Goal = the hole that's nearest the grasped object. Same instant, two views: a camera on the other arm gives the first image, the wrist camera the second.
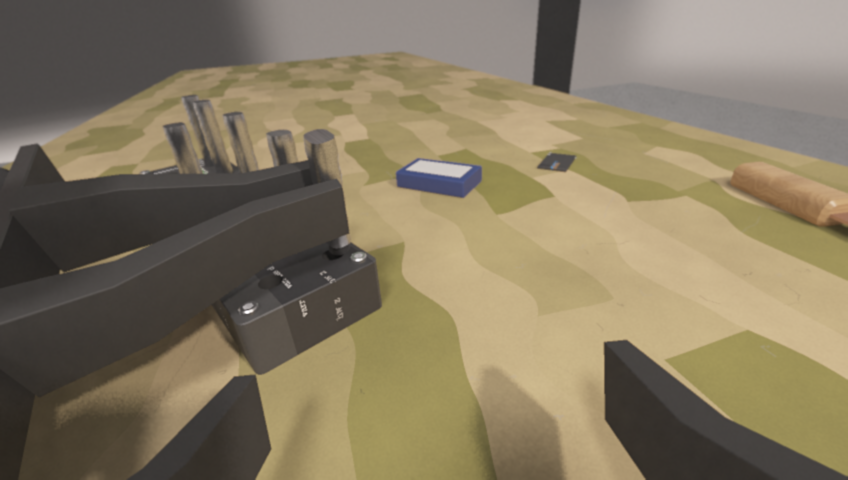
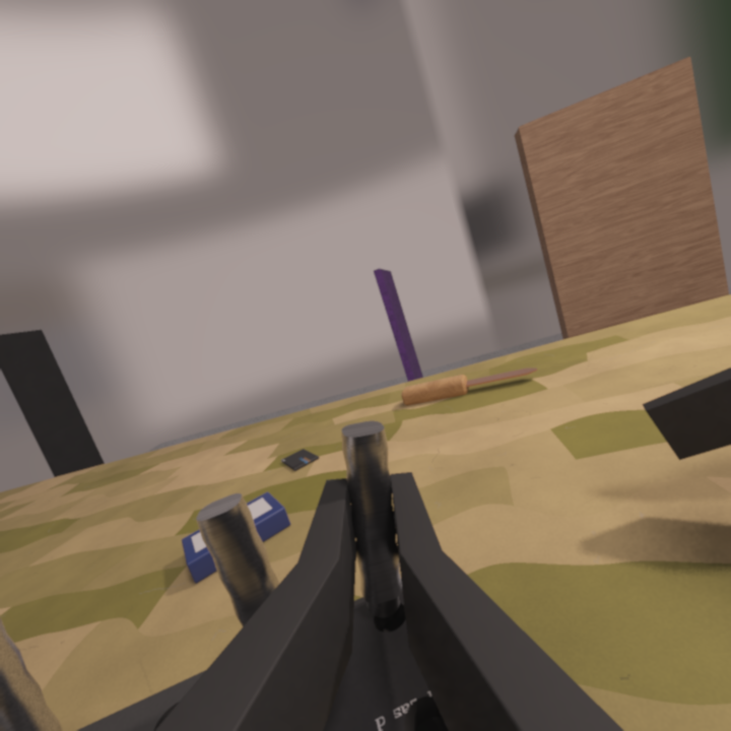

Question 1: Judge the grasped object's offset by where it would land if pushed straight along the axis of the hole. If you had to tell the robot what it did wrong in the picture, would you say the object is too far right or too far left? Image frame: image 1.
I'd say it's too far right.
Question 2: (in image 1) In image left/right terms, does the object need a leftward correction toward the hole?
Yes
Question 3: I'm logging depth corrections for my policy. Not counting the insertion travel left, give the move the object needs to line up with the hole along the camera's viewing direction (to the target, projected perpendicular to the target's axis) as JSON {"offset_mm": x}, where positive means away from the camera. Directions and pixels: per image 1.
{"offset_mm": -2.1}
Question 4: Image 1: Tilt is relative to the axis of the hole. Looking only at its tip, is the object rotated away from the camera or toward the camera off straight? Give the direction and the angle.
Away from the camera, 12°
